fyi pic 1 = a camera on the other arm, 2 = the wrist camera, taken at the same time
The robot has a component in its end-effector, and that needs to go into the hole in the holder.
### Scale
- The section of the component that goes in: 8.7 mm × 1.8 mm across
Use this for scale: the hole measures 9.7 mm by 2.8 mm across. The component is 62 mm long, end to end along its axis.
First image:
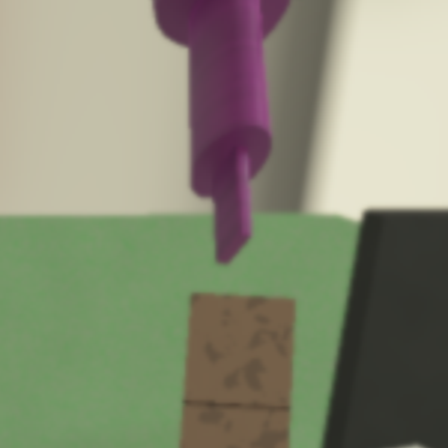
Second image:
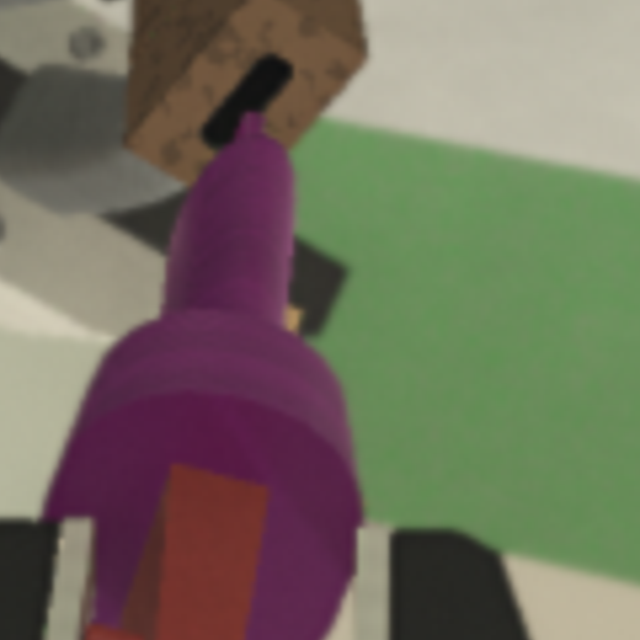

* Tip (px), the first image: x=233, y=250
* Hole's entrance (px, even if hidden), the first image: x=241, y=328
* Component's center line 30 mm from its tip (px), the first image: x=223, y=37
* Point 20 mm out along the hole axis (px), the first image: x=250, y=176
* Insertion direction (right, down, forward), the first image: [-0.05, 0.95, -0.30]
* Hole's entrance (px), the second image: x=246, y=103
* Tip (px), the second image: x=240, y=158
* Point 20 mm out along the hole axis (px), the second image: x=251, y=249
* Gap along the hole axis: 10.5 mm
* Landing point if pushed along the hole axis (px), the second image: x=238, y=86
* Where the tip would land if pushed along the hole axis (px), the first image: x=228, y=330
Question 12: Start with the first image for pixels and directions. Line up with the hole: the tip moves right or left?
Right
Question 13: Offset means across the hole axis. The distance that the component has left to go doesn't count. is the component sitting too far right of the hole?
no
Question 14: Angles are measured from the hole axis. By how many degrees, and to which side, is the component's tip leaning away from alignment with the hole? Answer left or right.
6 degrees, right
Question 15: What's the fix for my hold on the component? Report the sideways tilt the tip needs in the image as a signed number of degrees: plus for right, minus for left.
-6°
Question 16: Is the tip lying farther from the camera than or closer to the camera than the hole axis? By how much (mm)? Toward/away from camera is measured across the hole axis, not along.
Farther, 0.9 mm
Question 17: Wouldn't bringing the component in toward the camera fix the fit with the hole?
Yes
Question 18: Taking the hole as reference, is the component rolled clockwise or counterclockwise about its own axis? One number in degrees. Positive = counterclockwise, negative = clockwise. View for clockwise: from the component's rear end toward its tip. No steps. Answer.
+20
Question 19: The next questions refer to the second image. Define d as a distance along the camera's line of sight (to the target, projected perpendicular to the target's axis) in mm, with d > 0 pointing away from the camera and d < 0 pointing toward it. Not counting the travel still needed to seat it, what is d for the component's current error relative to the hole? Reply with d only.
-1.7
